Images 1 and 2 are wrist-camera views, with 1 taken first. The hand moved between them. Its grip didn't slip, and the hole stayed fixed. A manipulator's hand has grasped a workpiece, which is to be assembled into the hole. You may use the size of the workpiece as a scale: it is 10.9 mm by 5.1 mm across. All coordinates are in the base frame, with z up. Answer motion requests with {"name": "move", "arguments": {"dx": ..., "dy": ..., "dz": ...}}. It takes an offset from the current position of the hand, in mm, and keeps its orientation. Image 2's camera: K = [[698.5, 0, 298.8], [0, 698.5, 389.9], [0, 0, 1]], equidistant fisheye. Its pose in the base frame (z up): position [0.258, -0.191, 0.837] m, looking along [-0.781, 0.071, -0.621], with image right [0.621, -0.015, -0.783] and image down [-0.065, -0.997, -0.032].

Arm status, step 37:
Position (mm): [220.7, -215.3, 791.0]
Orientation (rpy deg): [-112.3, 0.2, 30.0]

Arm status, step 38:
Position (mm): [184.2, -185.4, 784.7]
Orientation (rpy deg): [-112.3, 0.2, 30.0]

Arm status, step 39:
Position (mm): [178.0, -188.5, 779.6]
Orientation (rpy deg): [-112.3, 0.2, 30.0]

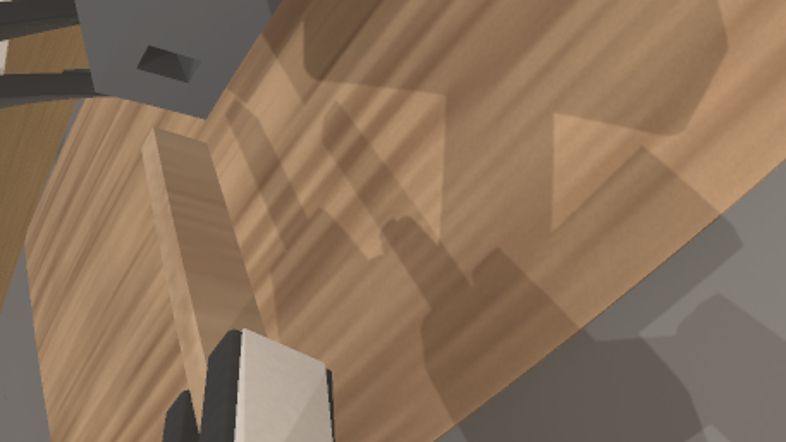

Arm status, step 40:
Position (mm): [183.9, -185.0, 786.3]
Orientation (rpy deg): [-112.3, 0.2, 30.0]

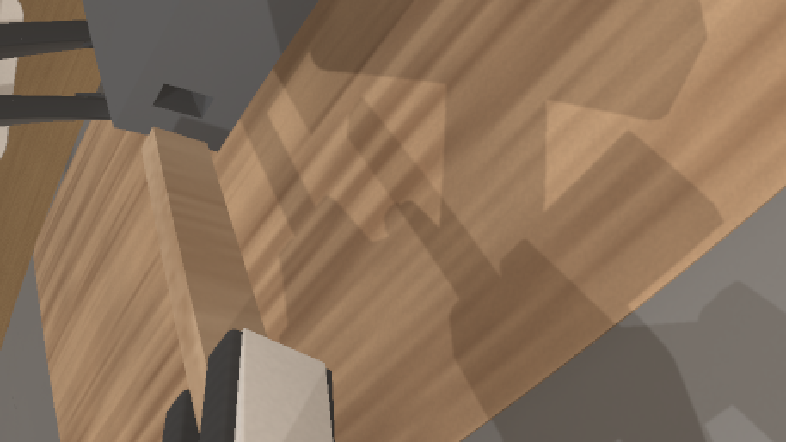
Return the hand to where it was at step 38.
{"name": "move", "arguments": {"dx": 0.3, "dy": -0.4, "dz": -1.6}}

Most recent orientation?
[-112.3, 0.2, 30.0]
